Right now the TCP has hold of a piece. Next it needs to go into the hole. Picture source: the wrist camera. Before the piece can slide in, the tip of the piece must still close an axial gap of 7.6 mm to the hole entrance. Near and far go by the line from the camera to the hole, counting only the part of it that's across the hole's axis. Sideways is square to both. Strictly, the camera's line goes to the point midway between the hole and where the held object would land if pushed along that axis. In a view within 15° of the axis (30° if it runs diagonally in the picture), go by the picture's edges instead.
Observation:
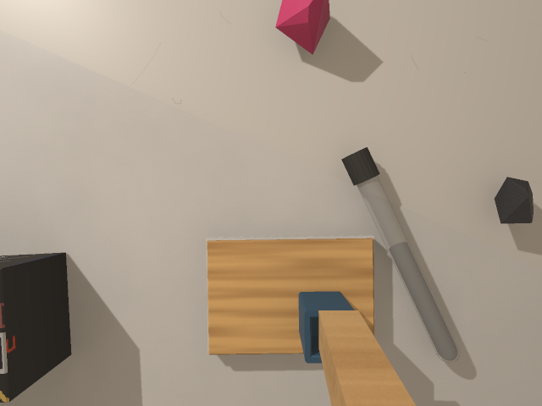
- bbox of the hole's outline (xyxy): [311, 317, 350, 356]
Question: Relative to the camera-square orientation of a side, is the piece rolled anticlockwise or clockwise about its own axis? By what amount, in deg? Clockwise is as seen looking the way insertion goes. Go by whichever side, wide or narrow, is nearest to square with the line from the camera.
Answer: clockwise, 20°
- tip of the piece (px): (338, 329)
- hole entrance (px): (330, 336)
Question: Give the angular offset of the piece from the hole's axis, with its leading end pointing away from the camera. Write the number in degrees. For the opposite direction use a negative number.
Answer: -2
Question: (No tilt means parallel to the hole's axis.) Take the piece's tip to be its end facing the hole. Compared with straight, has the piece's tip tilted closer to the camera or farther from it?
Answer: Closer to the camera.
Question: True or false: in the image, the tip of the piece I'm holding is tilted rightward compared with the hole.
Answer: True
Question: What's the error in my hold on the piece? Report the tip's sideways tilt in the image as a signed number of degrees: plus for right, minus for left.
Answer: 3°
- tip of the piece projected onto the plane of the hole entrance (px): (334, 321)
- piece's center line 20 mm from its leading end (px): (351, 363)
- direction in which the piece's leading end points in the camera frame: [0.04, -0.06, 1.00]
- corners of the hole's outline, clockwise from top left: (311, 318), (349, 317), (350, 355), (312, 356)
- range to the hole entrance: 12.6 cm
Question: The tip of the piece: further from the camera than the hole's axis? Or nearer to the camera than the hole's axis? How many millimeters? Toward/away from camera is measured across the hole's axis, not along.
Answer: nearer, 4.8 mm
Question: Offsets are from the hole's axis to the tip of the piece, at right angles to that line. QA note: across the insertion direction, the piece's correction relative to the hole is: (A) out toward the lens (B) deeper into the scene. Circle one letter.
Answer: B
